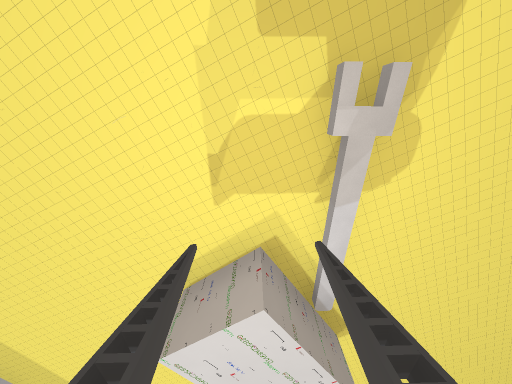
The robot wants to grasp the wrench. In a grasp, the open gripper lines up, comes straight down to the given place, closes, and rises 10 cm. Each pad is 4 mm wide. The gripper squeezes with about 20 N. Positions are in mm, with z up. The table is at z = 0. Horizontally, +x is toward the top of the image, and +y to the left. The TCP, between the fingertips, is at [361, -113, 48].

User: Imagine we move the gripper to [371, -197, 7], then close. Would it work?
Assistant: Yes.
